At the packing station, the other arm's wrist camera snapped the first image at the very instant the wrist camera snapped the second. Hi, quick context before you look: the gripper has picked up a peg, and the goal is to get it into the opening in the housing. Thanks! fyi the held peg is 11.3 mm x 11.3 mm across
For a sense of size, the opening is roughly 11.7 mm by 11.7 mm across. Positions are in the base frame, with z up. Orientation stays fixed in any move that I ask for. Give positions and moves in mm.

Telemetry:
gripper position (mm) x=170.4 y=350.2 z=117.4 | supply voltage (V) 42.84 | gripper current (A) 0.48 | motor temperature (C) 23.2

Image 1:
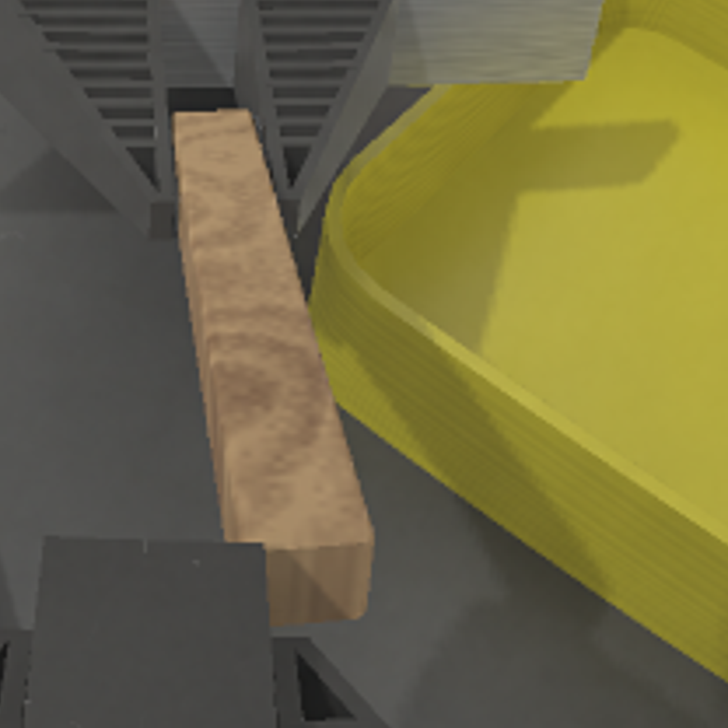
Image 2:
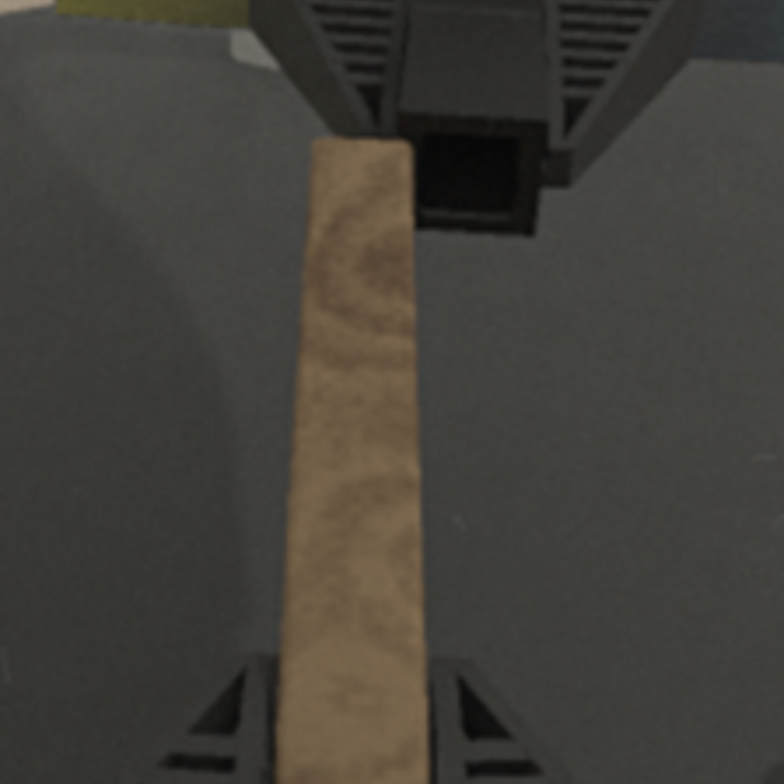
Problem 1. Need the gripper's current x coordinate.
170.4
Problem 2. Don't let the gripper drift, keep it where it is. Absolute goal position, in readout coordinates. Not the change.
x=170.4 y=350.2 z=117.4
